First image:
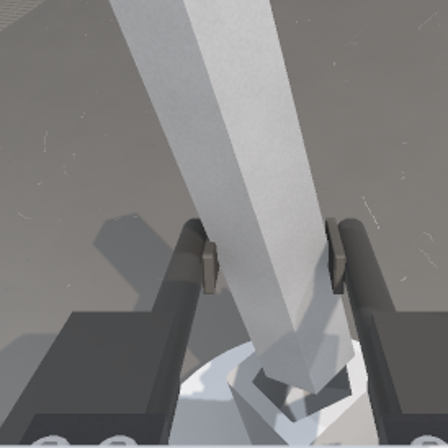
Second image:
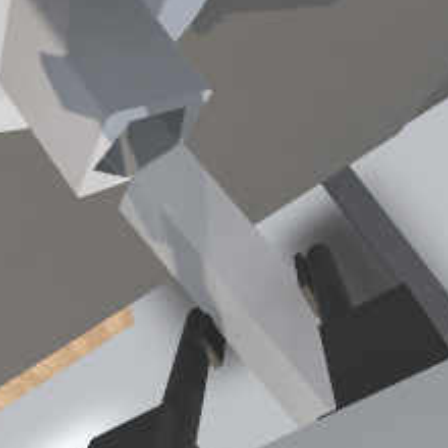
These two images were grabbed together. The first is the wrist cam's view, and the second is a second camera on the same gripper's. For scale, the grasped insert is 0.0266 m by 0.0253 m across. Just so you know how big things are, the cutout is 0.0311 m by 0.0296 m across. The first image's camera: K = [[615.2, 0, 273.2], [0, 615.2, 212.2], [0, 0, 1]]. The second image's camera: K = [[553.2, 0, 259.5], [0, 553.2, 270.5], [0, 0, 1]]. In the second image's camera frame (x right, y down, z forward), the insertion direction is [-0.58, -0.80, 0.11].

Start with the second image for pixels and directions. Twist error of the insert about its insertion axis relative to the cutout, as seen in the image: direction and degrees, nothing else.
counterclockwise 20°
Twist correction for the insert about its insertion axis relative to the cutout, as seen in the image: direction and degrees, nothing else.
clockwise 20°
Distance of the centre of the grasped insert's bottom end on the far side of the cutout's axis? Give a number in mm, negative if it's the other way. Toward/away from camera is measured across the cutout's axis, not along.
0.8
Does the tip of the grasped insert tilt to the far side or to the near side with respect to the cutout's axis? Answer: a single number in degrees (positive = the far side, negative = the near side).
-1
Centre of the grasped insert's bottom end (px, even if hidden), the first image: (308, 355)
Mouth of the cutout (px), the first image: (304, 373)
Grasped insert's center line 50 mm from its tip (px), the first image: (270, 236)
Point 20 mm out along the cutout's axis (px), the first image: (295, 335)
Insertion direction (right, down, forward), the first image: [0.16, 0.72, 0.67]
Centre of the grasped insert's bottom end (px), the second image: (154, 175)
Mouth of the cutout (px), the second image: (143, 144)
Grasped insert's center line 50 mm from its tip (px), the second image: (268, 310)
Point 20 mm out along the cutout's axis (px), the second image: (183, 200)
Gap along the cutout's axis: 8.9 mm
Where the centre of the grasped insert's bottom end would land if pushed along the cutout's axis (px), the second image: (137, 150)
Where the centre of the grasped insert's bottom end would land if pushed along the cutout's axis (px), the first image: (312, 372)
